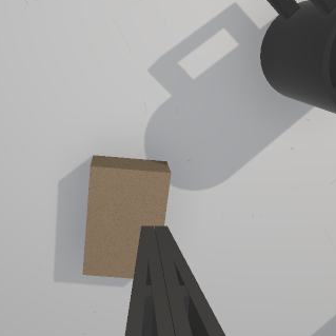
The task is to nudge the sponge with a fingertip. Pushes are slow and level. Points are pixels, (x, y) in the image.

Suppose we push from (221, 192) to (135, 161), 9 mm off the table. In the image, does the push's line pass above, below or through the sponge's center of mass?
Above it

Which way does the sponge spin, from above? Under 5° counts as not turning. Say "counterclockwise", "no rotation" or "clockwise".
counterclockwise
